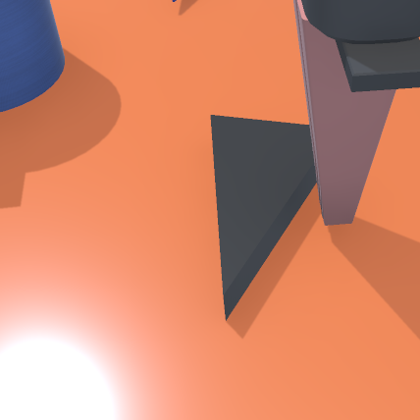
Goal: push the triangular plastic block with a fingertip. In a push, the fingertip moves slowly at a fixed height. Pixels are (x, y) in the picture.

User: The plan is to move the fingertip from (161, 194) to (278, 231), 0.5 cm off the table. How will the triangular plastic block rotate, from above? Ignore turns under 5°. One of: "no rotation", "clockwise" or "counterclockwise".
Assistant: counterclockwise
